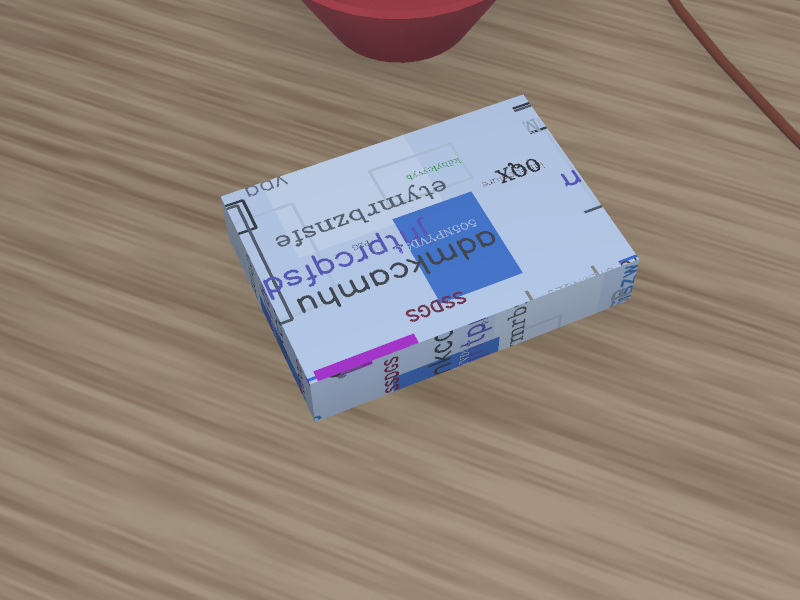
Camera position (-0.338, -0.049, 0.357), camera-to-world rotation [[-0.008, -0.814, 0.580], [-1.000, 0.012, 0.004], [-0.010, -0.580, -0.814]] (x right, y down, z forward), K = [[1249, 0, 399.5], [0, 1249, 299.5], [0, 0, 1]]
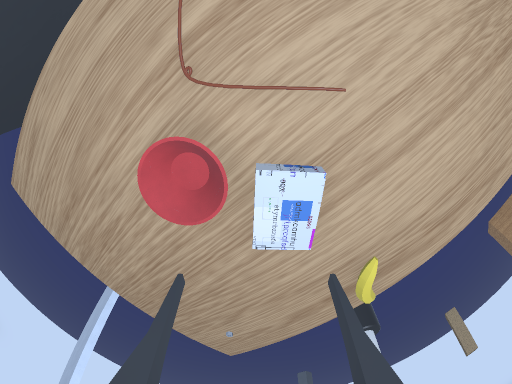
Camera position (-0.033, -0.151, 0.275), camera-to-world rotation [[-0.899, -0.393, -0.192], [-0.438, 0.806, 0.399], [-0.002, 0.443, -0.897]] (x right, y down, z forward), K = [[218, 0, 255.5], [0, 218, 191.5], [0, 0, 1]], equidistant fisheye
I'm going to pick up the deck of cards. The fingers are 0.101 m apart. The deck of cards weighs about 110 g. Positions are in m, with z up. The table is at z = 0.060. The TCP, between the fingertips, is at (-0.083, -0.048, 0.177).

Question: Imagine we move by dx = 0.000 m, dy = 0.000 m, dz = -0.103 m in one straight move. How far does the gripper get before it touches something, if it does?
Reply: About 0.080 m

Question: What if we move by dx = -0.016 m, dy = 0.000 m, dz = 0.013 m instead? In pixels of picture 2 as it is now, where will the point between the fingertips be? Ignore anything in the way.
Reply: (279, 302)

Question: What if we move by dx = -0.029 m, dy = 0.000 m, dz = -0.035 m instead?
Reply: (288, 258)

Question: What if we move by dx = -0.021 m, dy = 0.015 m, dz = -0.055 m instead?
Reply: (269, 252)

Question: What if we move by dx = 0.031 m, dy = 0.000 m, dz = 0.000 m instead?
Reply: (212, 266)
